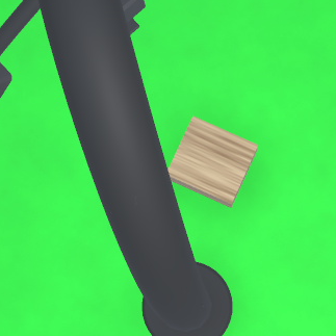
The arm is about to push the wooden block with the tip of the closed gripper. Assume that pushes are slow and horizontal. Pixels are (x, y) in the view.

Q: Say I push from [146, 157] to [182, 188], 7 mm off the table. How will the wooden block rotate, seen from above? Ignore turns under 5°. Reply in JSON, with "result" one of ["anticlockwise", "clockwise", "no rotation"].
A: {"result": "anticlockwise"}
